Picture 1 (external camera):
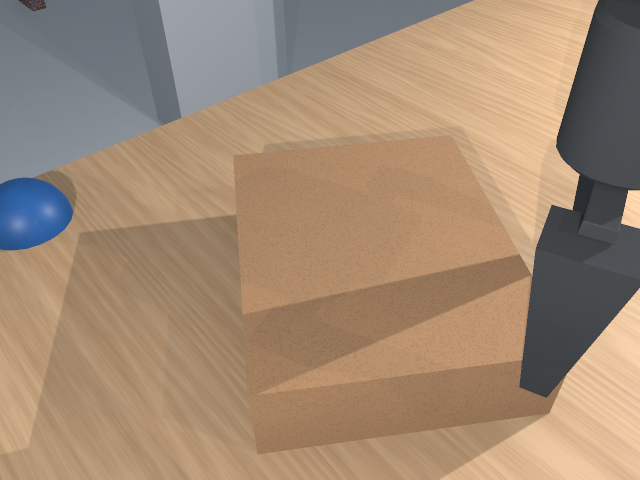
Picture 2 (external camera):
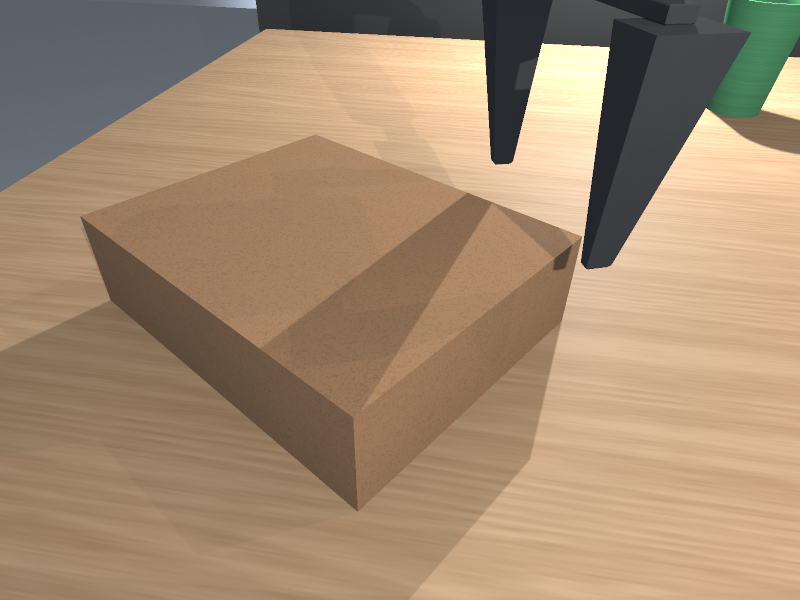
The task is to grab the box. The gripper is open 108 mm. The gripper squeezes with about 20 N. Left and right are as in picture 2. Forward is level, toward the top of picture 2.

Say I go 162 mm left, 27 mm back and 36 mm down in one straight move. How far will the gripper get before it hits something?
About 36 mm
